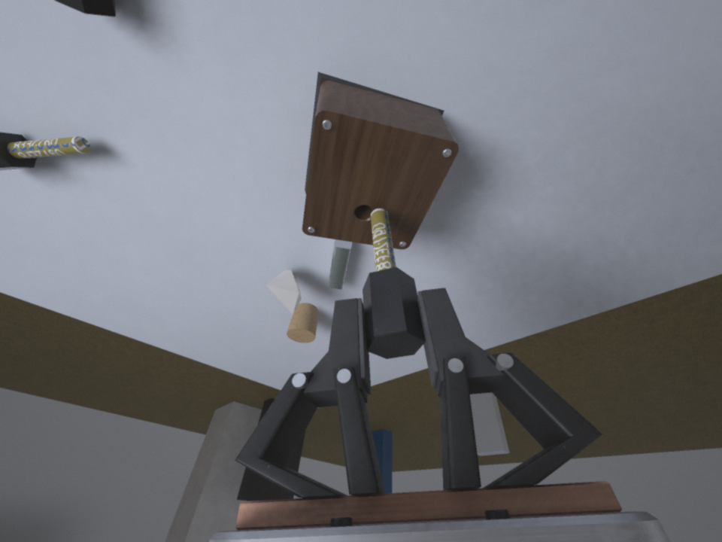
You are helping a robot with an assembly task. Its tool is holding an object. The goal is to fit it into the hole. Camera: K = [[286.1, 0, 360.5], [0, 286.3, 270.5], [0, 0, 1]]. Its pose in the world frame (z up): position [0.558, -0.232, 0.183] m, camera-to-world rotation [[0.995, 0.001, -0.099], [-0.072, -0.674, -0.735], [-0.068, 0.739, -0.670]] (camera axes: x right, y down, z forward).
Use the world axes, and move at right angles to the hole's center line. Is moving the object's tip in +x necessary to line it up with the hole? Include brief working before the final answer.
Move right ≈ -8.6 mm, along [0.99, 0.03, -0.10]
Move away from the camera ≈ 0.5 mm, along [0.03, -1.00, -0.04]
x: -8.6 × 0.99 + 0.5 × 0.03 = -8.5 mm
Answer: no
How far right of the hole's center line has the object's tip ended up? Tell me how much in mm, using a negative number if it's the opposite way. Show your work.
Tip at (379, 215), hole at (363, 213)
Gap along the axis ≈ 4.0 mm
Pushed straight in, it lands at (378, 211)
Its miss has a component of 15.1 px right
Scale that way ≈ 1.76 px/mm
Offset = 15.1 / 1.76 = 8.6 mm
Answer: 8.6
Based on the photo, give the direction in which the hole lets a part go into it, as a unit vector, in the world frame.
[-0.10, 0.03, -0.99]
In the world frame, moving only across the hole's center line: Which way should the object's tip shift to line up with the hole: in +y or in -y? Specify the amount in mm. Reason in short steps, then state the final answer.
Move right ≈ -8.6 mm, along [0.99, 0.03, -0.10]
Move away from the camera ≈ 0.5 mm, along [0.03, -1.00, -0.04]
y: -8.6 × 0.03 + 0.5 × -1.0 = -0.8 mm
Answer: 0.8 mm -y
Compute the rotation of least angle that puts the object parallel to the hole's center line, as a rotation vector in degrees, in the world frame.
[0, 0, 0]
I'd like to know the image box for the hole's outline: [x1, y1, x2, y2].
[354, 205, 372, 220]
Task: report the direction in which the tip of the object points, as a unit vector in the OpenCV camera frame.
[-0.04, -0.76, 0.65]
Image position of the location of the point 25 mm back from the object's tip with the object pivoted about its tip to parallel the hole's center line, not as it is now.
(383, 246)
